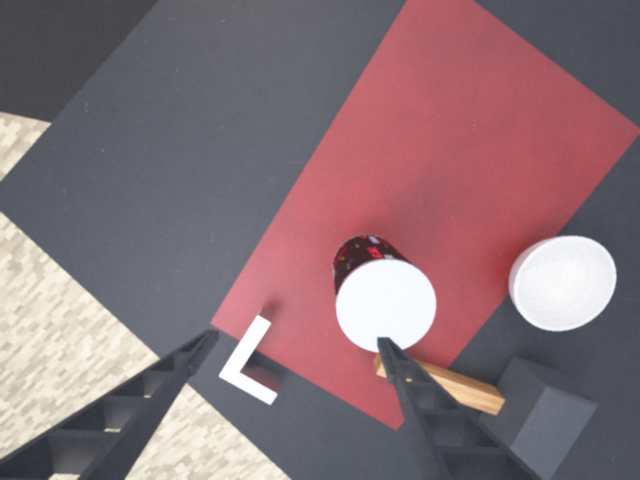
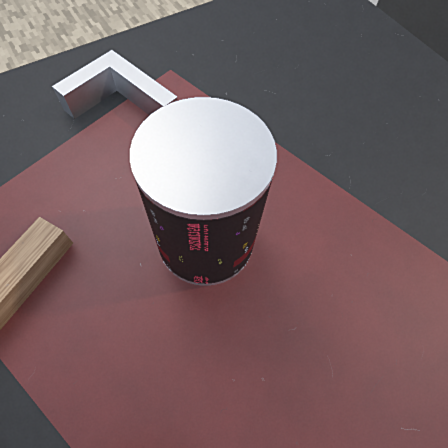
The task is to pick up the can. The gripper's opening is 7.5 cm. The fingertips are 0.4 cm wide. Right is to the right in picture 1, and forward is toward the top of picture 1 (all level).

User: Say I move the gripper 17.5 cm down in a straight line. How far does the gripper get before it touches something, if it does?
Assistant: About 7.8 cm
